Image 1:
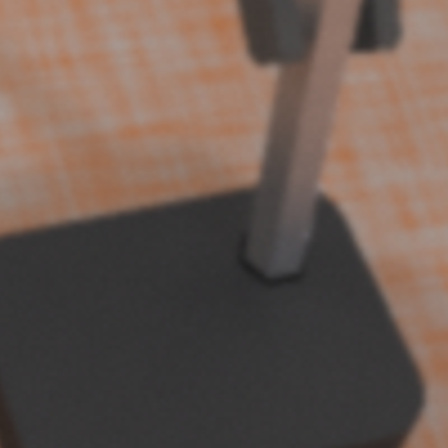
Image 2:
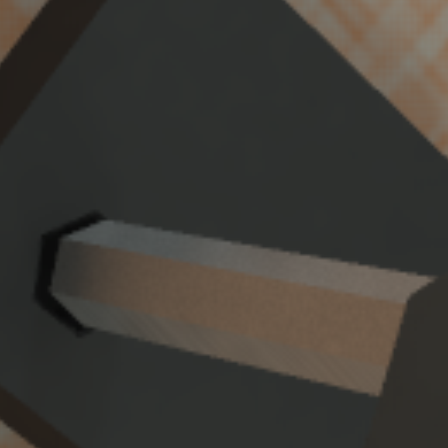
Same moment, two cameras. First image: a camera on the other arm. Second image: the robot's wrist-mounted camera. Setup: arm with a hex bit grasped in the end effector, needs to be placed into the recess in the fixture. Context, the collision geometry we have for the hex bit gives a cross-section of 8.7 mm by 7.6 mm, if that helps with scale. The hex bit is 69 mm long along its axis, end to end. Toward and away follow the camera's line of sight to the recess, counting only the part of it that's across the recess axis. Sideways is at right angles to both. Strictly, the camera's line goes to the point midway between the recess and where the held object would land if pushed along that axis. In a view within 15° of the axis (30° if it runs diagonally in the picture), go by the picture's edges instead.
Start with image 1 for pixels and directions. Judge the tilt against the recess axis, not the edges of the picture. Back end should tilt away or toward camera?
away

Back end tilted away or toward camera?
toward

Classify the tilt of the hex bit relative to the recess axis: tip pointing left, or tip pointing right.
right

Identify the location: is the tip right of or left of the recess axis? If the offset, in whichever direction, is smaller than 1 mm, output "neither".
neither

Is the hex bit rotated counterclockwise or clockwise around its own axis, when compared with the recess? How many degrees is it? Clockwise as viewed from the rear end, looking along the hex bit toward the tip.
4° clockwise

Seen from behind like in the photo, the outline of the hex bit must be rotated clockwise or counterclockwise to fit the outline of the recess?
counterclockwise
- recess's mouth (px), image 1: [272, 255]
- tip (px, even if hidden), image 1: [274, 253]
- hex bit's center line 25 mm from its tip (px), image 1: [295, 153]
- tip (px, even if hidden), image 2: [91, 272]
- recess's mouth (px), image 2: [87, 274]
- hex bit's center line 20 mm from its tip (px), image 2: [237, 302]
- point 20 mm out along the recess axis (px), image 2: [211, 285]
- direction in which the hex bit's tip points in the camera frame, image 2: [-0.68, -0.10, 0.72]
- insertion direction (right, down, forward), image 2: [-0.61, -0.02, 0.79]
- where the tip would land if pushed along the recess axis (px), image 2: [87, 271]
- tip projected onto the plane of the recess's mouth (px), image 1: [273, 255]
